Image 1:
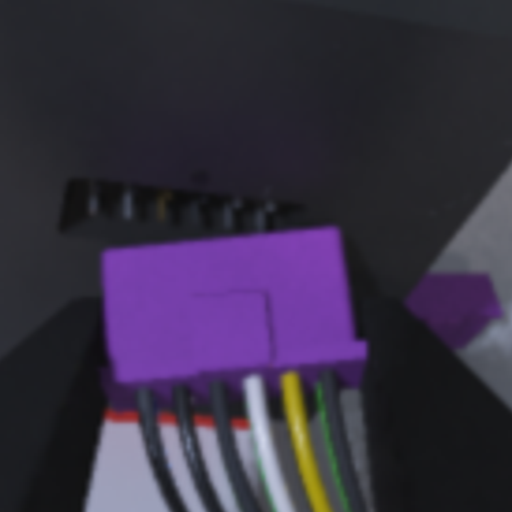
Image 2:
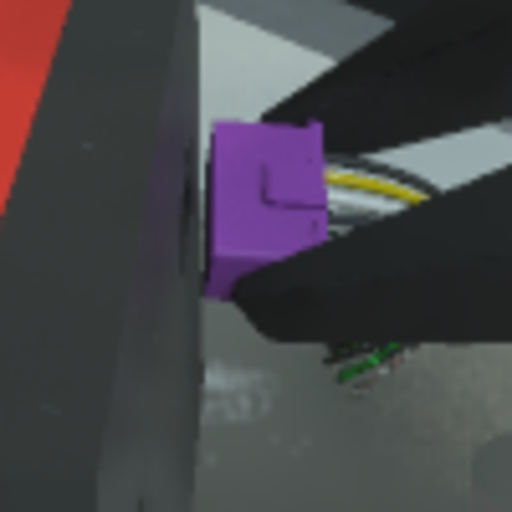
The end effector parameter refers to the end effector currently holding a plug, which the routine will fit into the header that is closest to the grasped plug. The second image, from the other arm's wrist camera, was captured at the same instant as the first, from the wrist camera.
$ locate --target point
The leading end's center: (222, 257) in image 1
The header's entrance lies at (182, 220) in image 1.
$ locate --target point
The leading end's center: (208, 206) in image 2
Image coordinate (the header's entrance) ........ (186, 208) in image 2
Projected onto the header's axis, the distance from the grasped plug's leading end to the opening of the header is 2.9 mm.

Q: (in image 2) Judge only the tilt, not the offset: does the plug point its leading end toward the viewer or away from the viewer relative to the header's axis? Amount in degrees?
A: 8 degrees toward
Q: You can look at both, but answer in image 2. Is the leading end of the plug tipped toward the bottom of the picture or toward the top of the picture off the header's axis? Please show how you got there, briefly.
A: Leading end at (208, 206)
10 mm back along its center line: (274, 212)
If it were straight, that would be at (275, 207)
The difference has a component of 5.4 px toward the bottom of the picture
At about 6.68 px/mm, that's 5.4 / 6.68 = 0.8 mm
Its tail end leans asin(0.8 / 10) = 5° that way, so its leading end points toward the top of the picture
So: Up
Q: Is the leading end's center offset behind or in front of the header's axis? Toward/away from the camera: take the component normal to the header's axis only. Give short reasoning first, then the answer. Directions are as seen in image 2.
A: Image 2: leading end at (208, 206), header at (186, 208)
Image 1: leading end at (222, 257), header at (182, 220)
Let g be the gap along the axis, d the offset away from image 2's camera, and s the offset downward in image 2
s ≈ -0.3 mm
In image 2 it looks 3.3 mm out along the axis: 1.0 g + 0.06 d = 3.3
In image 1 it looks 4.6 mm across the axis (right is positive): 0.74 d - 0.68 s = 4.6
Solving: g = 2.9 mm, d = 5.9 mm
So: Behind
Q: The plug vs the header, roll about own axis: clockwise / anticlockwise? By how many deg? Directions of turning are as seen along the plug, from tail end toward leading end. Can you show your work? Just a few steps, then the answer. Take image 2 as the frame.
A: Across its leading end, its midline runs from (207, 277) to (209, 141)
Matched to the header, that would run from (211, 254) to (206, 163)
So it's rolled about 18° anticlockwise
So: 18 degrees anticlockwise
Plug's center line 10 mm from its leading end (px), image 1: (230, 332)
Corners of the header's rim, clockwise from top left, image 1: (67, 175), (311, 205), (282, 259), (56, 235)
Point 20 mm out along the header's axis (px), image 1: (188, 366)
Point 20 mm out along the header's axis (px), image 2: (323, 209)
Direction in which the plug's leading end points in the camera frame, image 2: [-0.99, -0.10, -0.12]
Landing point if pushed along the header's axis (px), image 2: (189, 206)
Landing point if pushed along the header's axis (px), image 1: (221, 238)
